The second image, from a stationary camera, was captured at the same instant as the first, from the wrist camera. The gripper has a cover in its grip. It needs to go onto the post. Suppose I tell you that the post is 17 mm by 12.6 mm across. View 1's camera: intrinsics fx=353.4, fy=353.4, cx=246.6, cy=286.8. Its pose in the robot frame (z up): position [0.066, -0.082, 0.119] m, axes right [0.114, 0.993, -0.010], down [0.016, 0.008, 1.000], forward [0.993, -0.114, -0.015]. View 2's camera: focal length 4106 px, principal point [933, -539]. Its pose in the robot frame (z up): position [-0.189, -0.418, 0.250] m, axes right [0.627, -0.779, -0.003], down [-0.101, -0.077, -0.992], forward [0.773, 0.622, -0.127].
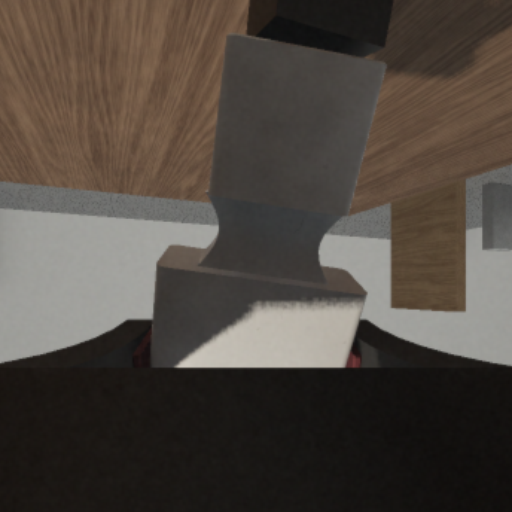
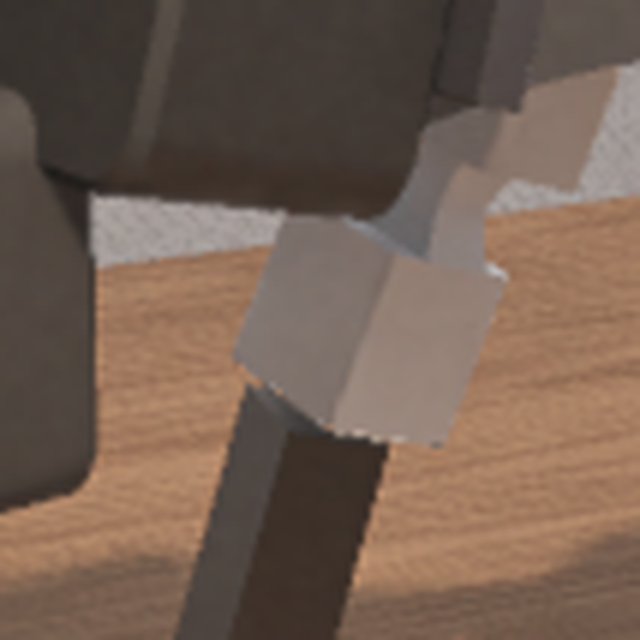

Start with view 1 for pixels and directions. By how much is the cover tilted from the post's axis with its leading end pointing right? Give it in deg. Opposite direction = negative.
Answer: 3

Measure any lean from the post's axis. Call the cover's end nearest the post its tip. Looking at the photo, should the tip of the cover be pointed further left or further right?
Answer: It should be pointed further left.

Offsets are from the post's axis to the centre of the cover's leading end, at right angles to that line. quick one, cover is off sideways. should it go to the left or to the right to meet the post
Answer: to the right

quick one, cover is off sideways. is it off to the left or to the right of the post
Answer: to the left

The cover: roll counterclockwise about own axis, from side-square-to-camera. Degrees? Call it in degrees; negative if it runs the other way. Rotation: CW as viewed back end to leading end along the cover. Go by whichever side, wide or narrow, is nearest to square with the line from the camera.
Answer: -7

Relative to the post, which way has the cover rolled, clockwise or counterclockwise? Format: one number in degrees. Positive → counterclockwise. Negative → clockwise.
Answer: 17

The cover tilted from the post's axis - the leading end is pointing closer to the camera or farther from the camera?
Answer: closer

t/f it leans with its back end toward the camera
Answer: false
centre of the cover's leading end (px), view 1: [298, 62]
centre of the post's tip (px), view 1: [311, 47]
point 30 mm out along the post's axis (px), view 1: [283, 243]
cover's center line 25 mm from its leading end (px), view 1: [270, 222]
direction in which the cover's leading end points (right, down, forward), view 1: [0.15, -0.93, -0.35]
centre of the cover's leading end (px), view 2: [335, 403]
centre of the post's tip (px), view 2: [317, 415]
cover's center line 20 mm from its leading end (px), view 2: [398, 239]
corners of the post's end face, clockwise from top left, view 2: [246, 383], [346, 399], [390, 447], [287, 431]
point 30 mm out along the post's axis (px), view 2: [389, 163]
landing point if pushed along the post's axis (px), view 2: [331, 419]
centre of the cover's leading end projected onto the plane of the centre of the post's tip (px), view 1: [300, 48]

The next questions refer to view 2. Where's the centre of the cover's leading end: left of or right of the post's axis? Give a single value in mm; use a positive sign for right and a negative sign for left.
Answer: 1.6

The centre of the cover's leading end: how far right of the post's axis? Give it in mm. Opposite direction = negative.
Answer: 1.6
